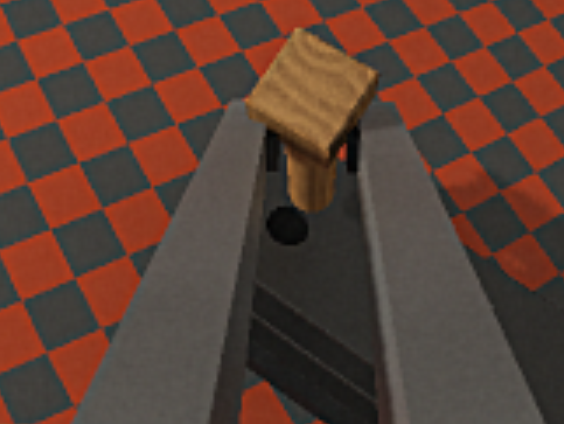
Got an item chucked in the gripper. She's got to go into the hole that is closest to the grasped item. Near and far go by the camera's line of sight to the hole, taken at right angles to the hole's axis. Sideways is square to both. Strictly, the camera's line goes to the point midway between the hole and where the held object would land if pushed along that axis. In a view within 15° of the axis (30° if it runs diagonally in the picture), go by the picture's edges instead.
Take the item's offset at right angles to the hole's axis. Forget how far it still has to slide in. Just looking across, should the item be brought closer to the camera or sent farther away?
closer

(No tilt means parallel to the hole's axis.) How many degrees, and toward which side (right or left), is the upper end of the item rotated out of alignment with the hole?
6° to the left

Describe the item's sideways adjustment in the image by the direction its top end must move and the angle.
Right, 6°

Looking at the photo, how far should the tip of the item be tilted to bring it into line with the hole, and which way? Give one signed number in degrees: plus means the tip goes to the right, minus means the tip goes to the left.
-6°

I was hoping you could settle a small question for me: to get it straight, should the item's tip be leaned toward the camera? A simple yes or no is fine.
Yes

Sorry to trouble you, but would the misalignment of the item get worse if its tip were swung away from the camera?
Yes

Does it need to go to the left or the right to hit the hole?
left

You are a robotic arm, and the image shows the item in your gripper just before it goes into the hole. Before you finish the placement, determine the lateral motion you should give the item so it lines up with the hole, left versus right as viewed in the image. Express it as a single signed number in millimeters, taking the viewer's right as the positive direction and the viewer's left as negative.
-1.8 mm

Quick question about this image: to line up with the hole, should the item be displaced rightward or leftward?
It should be displaced leftward.
